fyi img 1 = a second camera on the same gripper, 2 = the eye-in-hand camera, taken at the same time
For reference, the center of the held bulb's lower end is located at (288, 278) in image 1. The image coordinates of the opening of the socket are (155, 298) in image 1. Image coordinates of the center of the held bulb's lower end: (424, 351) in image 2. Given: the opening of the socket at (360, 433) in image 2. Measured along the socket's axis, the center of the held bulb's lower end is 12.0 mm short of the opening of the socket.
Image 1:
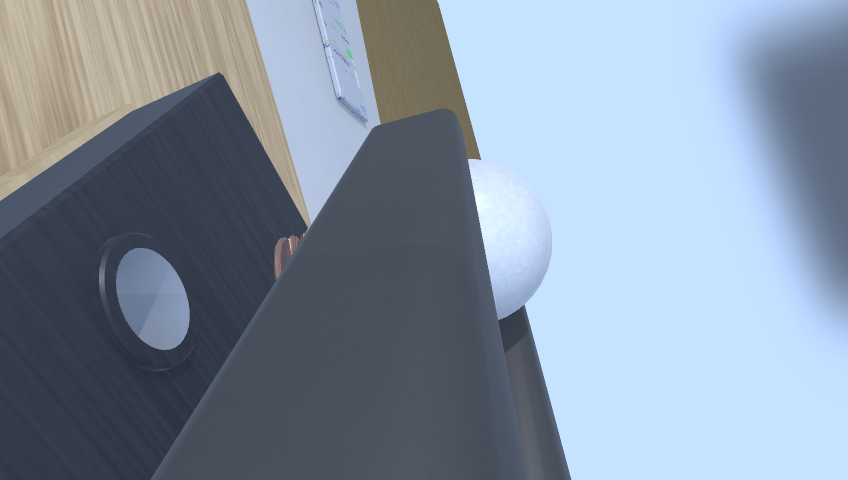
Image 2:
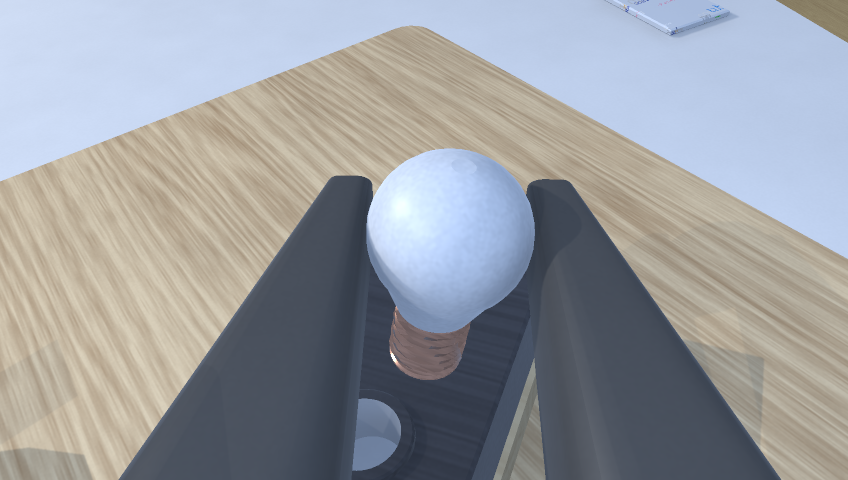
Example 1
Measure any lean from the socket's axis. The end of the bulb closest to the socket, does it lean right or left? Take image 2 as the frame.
It leans left.
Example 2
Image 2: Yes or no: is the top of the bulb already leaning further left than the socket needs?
no
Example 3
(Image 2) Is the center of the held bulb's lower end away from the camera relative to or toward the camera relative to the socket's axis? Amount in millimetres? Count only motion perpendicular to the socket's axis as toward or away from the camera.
Away, 4.9 mm
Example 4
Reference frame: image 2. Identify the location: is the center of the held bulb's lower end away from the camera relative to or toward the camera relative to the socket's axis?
Away
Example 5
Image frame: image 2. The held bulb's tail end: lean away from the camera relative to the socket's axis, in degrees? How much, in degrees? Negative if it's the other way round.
-2
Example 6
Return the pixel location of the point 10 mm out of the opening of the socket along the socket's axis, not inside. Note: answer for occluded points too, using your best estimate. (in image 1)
(221, 274)
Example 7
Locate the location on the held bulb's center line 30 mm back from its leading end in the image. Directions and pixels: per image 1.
(497, 236)
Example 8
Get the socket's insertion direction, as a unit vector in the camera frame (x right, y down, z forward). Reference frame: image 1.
[-0.92, 0.32, 0.24]
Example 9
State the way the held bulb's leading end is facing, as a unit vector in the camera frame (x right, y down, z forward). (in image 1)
[-0.98, 0.20, 0.10]
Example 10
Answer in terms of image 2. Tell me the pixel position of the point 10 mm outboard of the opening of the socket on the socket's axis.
(352, 398)
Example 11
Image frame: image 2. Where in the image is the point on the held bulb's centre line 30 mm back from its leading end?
(454, 210)
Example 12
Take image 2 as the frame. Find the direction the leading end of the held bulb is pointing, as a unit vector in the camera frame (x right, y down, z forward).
[-0.13, 0.73, 0.67]
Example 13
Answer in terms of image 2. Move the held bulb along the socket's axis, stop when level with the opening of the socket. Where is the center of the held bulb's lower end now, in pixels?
(429, 395)
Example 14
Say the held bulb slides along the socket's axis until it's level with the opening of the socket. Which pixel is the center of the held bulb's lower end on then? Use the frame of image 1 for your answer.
(216, 303)
